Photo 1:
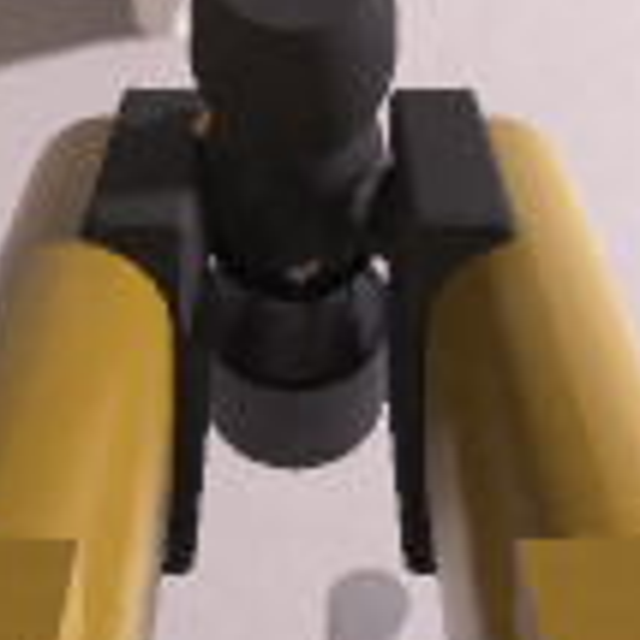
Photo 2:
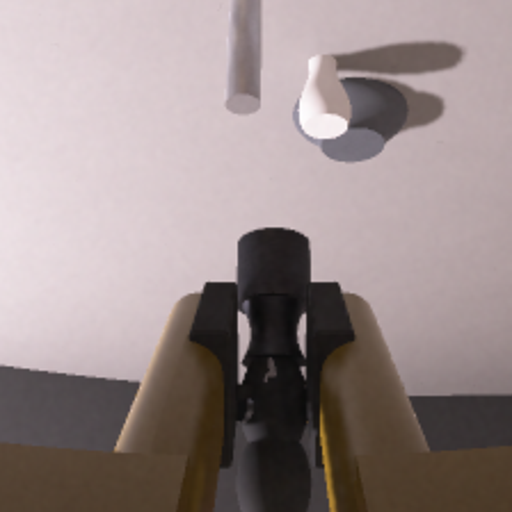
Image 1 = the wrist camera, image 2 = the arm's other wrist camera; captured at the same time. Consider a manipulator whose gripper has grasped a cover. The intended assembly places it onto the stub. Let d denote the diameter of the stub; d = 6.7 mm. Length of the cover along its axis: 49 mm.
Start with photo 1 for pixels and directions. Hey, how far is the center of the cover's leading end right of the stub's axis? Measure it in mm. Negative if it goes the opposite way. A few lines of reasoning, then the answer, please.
Leading end at [294, 393], stub at [368, 605]
Gap along the axis ≈ 25.4 mm
Pushed straight on, it lands at [294, 532]
Its miss has a component of 75.7 px left
Scale that way ≈ 12.59 px/mm
Offset = 75.7 / 12.59 = 6.0 mm
Final answer: -6.0

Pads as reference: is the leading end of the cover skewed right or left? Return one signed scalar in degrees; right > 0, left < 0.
0

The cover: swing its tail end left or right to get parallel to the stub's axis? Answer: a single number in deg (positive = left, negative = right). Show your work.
Leading end at [294, 393]
30 mm back along its center line: [293, 163]
If it were straight, that would be at [293, 163]
The difference has a component of 0.0 px right
At about 16.85 px/mm, that's 0.0 / 16.85 = 0.0 mm
Its tail end leans asin(0.0 / 30) = 0° that way
Final answer: 0

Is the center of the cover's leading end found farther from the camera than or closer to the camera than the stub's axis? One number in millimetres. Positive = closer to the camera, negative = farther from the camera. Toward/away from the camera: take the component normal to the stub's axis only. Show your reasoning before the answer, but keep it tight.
Photo 1: leading end at [294, 393], stub at [368, 605]
Photo 2: leading end at [273, 242], stub at [242, 104]
Let g be the gap along the axis, d the offset away from photo 1's camera, and s the offset to the right in photo 1
s ≈ -6.0 mm
In photo 1 it looks 15.1 mm out along the axis: 0.37 g + 0.93 d + 0.04 s = 15.1
In photo 2 it looks 24.4 mm out along the axis: 0.82 g + 0.58 d = 24.4
Solving: g = 25.2 mm, d = 6.5 mm
Final answer: -6.5

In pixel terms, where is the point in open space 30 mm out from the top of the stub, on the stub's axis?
[380, 445]

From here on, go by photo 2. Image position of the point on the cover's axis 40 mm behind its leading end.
[274, 466]

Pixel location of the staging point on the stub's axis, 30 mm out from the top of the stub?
[239, 250]

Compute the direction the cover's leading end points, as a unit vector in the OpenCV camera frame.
[0.00, -0.79, 0.62]

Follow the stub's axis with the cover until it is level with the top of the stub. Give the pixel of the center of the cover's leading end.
[273, 124]
